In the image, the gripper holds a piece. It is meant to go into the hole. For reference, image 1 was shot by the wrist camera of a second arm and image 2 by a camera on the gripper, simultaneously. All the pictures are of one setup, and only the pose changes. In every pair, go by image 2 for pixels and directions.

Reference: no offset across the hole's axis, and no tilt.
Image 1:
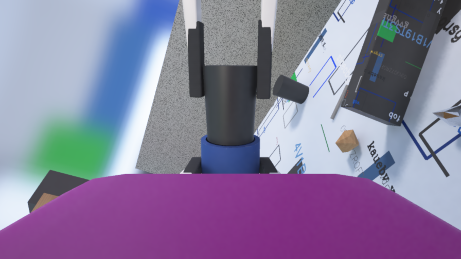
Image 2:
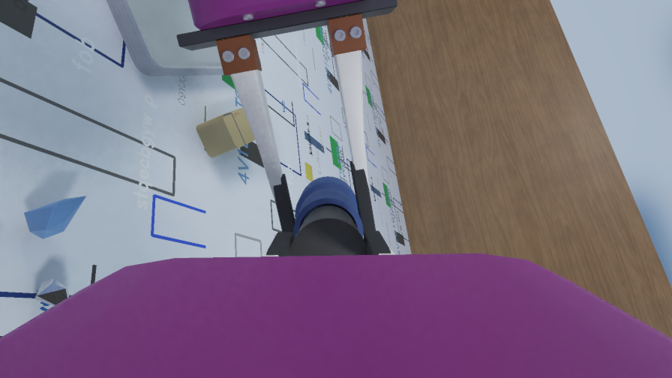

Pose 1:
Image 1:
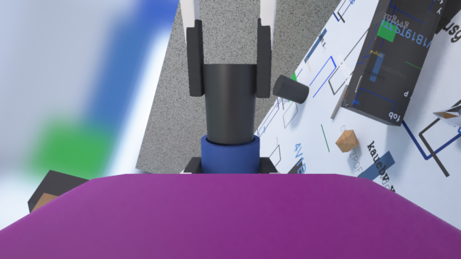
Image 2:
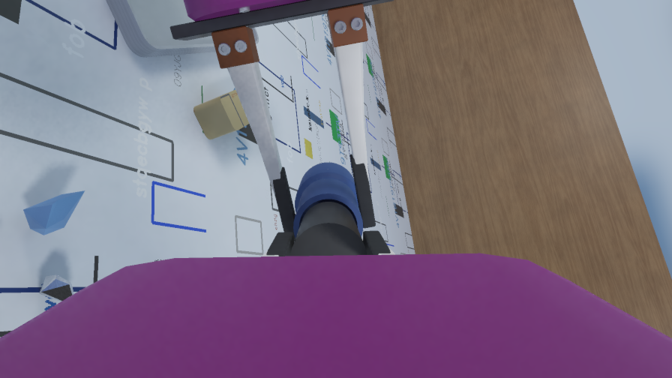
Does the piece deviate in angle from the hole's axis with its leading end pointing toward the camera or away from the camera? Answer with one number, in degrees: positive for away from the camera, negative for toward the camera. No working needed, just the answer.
0

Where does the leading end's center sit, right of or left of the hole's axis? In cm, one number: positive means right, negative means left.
0.00

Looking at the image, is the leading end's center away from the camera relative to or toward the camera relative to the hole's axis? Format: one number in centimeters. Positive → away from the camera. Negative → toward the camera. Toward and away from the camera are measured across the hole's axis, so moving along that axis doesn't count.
0.00
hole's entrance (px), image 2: (328, 227)
